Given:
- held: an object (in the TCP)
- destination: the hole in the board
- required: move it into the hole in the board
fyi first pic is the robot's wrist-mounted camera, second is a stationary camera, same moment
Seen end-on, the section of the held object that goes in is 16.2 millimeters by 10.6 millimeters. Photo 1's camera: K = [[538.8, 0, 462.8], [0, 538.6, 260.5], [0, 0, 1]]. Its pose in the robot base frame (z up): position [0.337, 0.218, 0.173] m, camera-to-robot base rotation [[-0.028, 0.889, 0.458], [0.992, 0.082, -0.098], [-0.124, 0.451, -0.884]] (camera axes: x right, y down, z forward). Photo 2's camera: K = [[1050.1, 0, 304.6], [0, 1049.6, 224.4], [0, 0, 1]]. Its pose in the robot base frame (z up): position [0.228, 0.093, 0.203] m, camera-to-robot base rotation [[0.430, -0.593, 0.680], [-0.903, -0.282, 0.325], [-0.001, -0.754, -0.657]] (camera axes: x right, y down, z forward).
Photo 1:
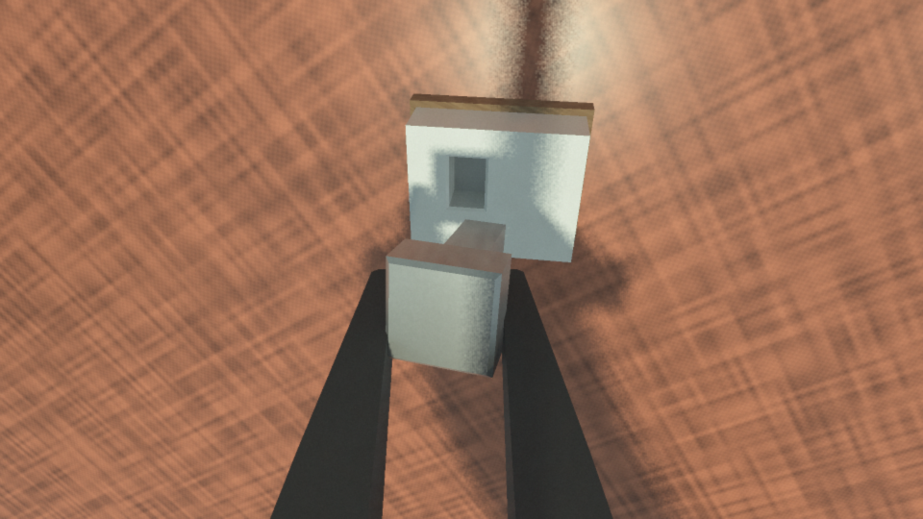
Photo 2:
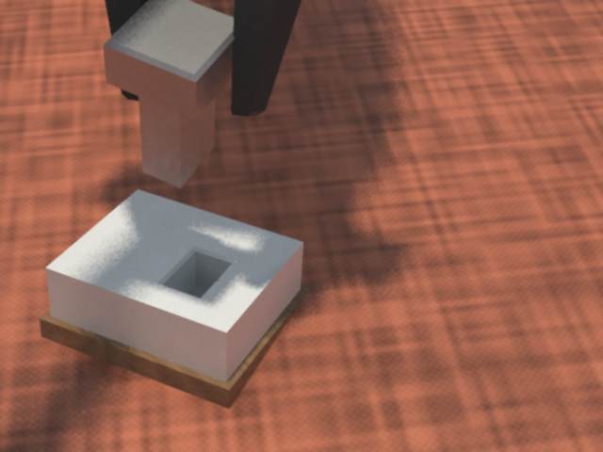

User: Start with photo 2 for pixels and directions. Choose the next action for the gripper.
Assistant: Swing the object's back end 15 degrees to the far side, pivoting on its tip. Move the object 4.3 mm right and 8.2 mm to the near side. Then guide it straight in.
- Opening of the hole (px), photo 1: x=466, y=184
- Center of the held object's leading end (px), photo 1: x=483, y=251
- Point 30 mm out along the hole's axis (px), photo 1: x=452, y=236
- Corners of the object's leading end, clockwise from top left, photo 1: x=465, y=219, x=505, y=224, x=500, y=282, x=462, y=276
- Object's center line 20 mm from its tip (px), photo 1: x=464, y=280
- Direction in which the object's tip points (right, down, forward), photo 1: [0.25, -0.35, 0.90]
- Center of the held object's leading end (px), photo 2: x=179, y=159
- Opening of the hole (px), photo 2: x=197, y=271
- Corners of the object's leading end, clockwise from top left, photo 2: x=177, y=131, x=214, y=147, x=180, y=188, x=142, y=172
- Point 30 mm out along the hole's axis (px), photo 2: x=197, y=170
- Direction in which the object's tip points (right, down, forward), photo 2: [-0.08, 0.65, 0.76]
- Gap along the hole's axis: 28.3 mm
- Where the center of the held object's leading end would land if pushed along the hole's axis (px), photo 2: x=180, y=252
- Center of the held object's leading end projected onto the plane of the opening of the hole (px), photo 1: x=492, y=200
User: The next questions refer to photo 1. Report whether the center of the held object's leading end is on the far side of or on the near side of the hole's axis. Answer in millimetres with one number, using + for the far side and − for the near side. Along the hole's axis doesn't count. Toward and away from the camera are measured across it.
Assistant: 3.4
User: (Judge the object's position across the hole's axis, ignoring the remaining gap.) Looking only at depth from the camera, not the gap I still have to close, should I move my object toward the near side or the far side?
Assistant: Toward the near side.
